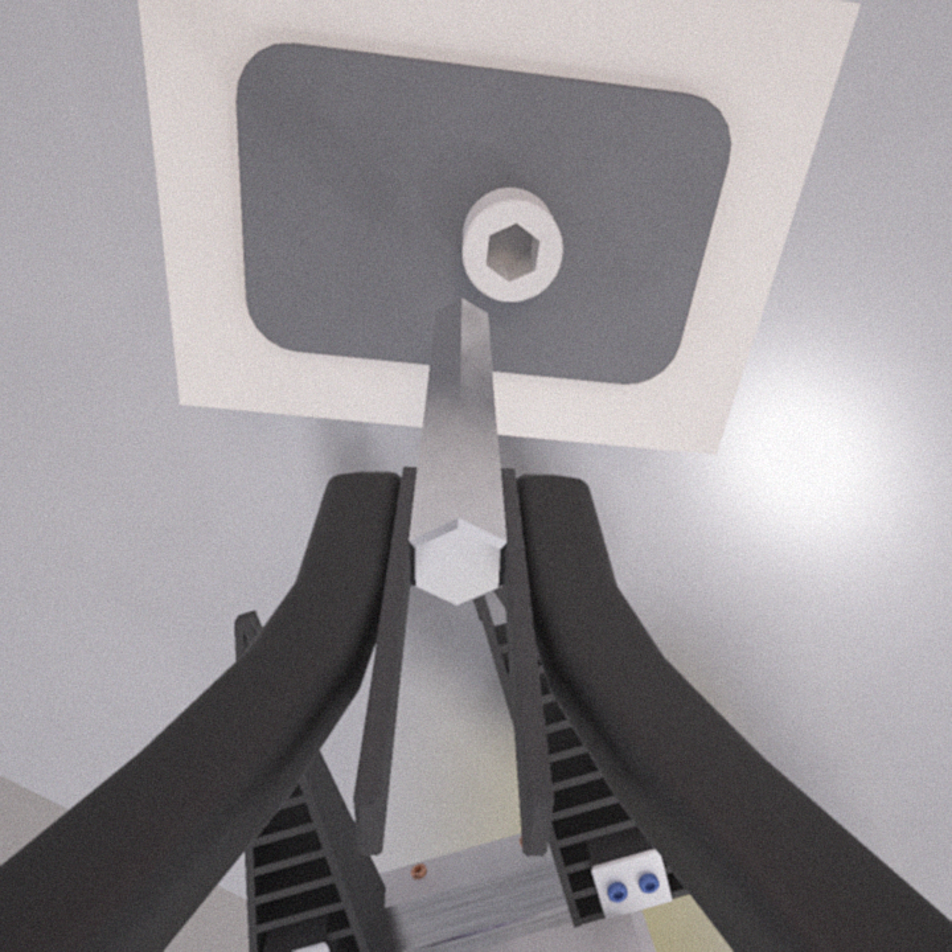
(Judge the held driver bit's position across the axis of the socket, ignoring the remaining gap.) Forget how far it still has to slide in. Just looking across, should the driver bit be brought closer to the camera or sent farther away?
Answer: closer

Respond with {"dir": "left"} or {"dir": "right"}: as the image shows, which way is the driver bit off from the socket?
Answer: {"dir": "left"}

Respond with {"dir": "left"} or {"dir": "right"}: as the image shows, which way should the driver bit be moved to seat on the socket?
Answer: {"dir": "right"}

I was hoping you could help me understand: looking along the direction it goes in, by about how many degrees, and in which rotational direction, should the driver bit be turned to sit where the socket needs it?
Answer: 5° clockwise

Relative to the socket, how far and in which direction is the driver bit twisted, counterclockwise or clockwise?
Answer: It's twisted 5° counterclockwise.

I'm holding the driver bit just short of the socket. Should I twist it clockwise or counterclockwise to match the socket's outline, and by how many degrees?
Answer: Clockwise, 5 degrees.
